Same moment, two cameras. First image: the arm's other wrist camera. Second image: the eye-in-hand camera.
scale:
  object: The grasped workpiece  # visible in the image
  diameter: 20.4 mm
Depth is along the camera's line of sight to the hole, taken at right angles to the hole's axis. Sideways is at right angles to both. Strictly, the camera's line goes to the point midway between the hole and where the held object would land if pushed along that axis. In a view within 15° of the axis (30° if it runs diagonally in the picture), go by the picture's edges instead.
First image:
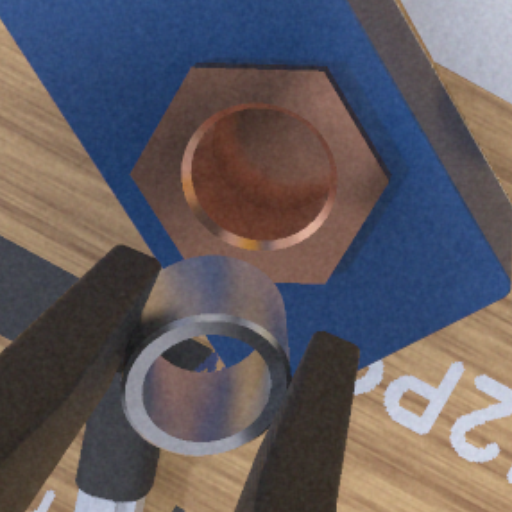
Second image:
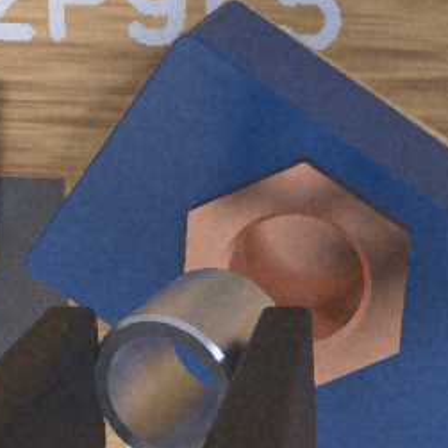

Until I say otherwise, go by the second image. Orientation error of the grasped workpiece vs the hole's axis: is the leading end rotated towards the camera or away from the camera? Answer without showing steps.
towards
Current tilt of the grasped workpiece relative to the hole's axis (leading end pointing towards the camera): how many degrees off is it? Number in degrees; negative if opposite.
7.1
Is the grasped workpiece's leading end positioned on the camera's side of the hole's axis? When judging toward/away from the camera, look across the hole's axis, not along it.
yes
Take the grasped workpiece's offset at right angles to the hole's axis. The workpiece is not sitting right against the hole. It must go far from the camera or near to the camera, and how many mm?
Far from the camera, by 4.7 mm.
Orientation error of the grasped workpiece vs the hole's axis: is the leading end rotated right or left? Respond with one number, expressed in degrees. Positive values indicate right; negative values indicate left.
13.5
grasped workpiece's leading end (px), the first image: (208, 322)
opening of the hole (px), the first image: (259, 177)
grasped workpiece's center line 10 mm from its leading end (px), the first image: (207, 366)
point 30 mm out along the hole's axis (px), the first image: (210, 254)
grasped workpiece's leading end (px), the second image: (221, 339)
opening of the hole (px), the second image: (294, 283)
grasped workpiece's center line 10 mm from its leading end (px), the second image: (183, 374)
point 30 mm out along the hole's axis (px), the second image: (258, 370)
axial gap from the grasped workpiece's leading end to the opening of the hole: 34.5 mm
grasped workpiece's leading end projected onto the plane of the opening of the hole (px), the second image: (269, 243)
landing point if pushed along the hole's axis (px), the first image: (264, 224)
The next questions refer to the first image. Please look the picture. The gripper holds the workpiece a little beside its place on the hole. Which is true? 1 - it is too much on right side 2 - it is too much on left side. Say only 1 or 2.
1
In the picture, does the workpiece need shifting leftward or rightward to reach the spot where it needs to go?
It needs shifting leftward.
